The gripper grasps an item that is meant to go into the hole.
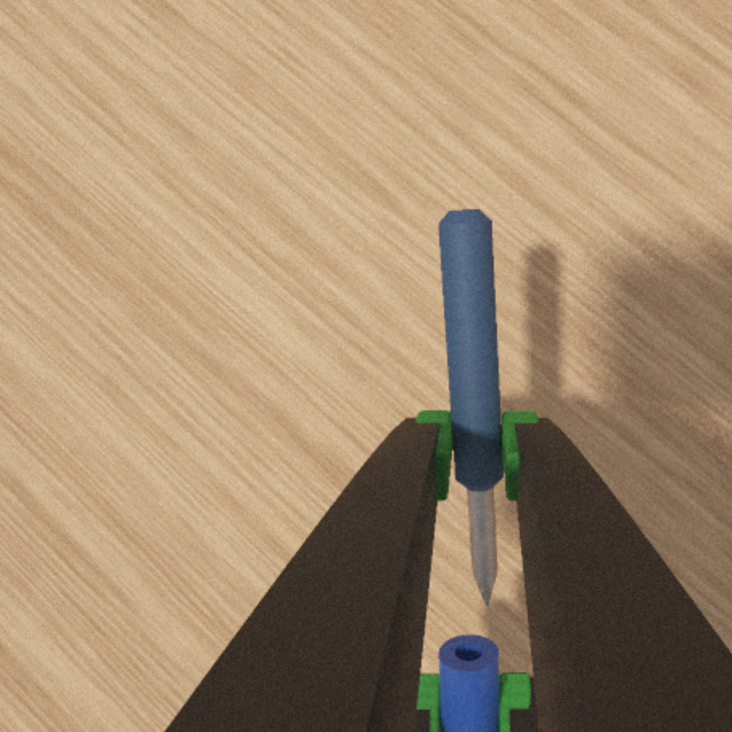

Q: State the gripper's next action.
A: Tilt the item's back end 2 degrees right, pivoting on its leading end. Move the item 0.004 m left and 0.002 m toward the camera. Then slide it straight in.
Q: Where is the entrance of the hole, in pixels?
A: (468, 652)
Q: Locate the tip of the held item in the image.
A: (486, 605)
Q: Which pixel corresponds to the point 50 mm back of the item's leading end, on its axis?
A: (472, 356)
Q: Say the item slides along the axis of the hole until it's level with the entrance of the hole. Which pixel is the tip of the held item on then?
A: (487, 646)
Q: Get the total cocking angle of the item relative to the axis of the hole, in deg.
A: 2 degrees
